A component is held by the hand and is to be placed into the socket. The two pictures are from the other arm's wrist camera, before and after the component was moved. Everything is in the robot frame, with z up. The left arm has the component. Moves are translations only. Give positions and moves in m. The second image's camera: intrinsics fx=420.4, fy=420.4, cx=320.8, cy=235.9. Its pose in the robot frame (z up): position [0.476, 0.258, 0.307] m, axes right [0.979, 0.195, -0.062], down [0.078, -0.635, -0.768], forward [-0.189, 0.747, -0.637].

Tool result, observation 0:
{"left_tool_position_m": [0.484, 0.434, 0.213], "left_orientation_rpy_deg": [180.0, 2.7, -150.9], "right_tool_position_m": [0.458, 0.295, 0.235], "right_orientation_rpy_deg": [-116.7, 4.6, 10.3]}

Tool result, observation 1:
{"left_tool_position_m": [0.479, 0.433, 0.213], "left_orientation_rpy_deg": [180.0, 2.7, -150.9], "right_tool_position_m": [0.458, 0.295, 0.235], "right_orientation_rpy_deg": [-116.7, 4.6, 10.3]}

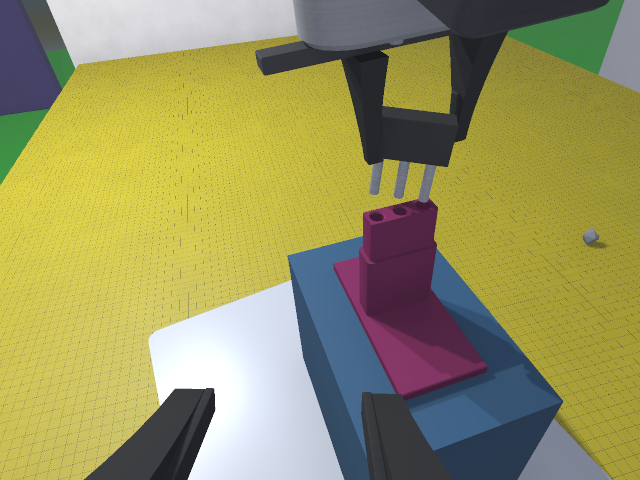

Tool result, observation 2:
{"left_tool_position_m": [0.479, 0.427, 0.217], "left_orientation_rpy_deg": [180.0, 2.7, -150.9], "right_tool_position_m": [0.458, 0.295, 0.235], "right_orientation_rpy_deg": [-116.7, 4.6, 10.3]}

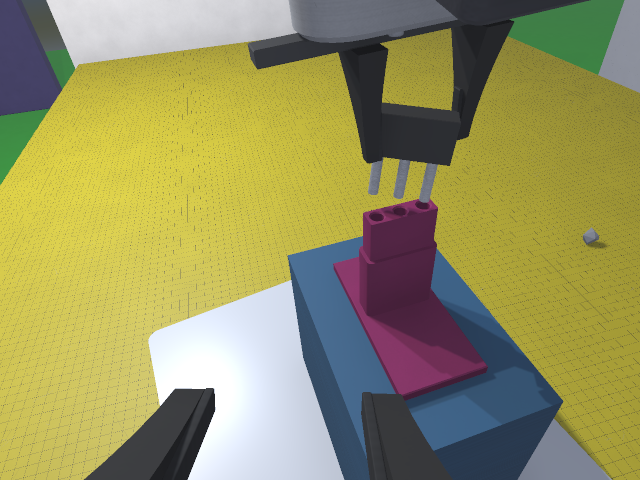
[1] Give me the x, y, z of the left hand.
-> [0.479, 0.427, 0.217]
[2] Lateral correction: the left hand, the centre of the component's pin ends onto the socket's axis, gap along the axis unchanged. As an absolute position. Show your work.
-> Now at [0.479, 0.427, 0.217]
Move by [0.002, -0.003, 0.000]
x: 0.479 + 0.002 = 0.481
y: 0.427 - 0.003 = 0.424
z: 0.217 + 0.000 = 0.217
So: [0.481, 0.424, 0.217]
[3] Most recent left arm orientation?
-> [180.0, 2.7, -150.9]
